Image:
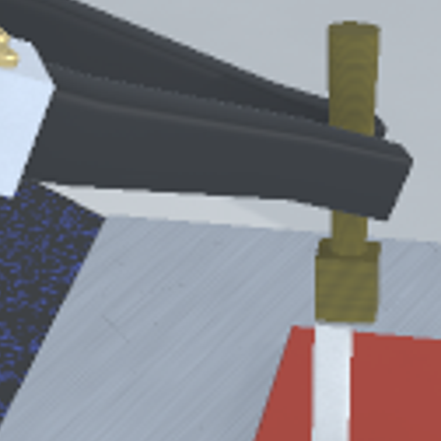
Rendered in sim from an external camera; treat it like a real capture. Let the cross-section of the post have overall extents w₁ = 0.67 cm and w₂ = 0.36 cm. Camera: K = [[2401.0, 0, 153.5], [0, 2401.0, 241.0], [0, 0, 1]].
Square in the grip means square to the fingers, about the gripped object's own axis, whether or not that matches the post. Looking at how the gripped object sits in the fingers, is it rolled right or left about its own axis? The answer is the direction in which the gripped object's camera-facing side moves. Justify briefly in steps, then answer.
Across its leading end, its midline runs from (316, 310) to (377, 315)
Square in the fingers, that would run from (317, 316) to (375, 308)
So it's rolled about 24° left
=> left
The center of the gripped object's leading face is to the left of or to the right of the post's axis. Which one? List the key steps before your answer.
Leading end at (346, 312), post at (333, 321)
Gap along the axis ≈ 0.7 mm
Pushed straight on, it lands at (346, 316)
Its miss has a component of 13.4 px right
Scale that way ≈ 5.61 px/mm
Offset = 13.4 / 5.61 = 2.4 mm
=> right
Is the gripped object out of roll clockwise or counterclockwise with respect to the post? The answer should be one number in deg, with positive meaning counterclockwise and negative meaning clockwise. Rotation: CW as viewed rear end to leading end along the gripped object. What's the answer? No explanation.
2
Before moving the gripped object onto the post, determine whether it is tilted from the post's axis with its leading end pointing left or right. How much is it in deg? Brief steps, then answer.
Leading end at (346, 312)
50 mm back along its center line: (353, 54)
If it were straight, that would be at (353, 54)
The difference has a component of 0.8 px left
At about 5.92 px/mm, that's 0.8 / 5.92 = 0.1 mm
Its rear end leans asin(0.1 / 50) = 0° that way
=> 0°
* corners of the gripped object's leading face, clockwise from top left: (319, 300), (379, 304), (374, 325), (313, 321)
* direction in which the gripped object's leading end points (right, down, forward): [0.02, 0.89, 0.46]
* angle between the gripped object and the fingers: 68°
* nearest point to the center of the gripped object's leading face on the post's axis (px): (333, 317)
